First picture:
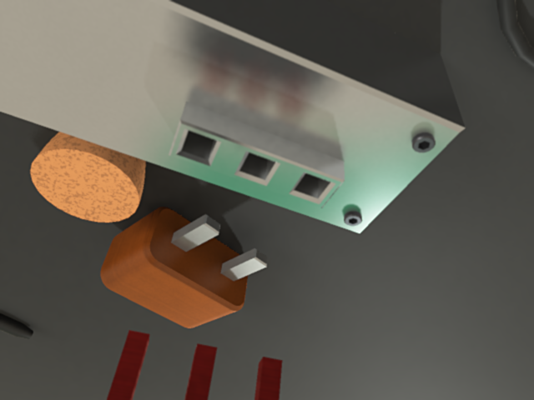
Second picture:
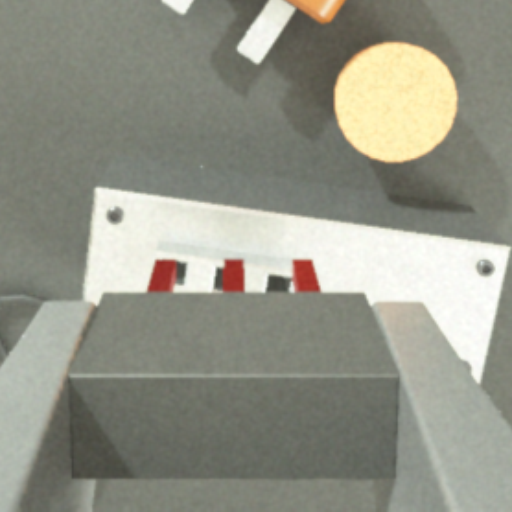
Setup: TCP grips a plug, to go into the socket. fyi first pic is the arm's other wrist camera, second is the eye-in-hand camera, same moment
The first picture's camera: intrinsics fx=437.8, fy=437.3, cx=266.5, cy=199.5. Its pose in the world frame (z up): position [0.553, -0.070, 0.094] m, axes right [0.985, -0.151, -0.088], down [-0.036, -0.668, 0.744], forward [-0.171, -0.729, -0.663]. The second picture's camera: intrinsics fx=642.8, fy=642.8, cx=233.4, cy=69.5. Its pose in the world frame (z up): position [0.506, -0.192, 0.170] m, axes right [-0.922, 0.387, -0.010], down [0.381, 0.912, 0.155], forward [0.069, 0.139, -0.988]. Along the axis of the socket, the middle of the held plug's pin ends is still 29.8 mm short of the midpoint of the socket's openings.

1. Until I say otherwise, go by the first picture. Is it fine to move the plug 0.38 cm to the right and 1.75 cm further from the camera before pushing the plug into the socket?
Not yet. That move goes the wrong way. Roll the plug 8 degrees clockwise, as seen from its back end. Move the plug 0.38 cm to the right and 1.75 cm nearer to the camera. Then push it straight in.
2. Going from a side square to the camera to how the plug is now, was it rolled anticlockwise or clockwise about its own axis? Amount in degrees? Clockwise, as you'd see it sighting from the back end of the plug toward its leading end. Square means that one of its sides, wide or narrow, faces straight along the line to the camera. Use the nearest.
clockwise, 4 degrees
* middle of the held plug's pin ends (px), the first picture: [206, 349]
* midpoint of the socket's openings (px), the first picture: [256, 169]
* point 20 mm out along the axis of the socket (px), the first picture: [244, 253]
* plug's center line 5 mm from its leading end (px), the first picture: [200, 377]
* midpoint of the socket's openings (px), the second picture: [225, 281]
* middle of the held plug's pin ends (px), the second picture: [233, 268]
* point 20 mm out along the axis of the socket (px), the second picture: [223, 330]
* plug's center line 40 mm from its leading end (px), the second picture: [233, 420]
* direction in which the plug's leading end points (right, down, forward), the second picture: [0.00, -0.13, 0.99]
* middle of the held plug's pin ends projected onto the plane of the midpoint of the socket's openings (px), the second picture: [235, 206]
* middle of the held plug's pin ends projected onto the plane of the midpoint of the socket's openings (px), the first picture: [229, 220]
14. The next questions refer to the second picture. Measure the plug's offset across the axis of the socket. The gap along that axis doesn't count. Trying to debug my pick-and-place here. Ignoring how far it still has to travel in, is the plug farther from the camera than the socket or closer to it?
Closer
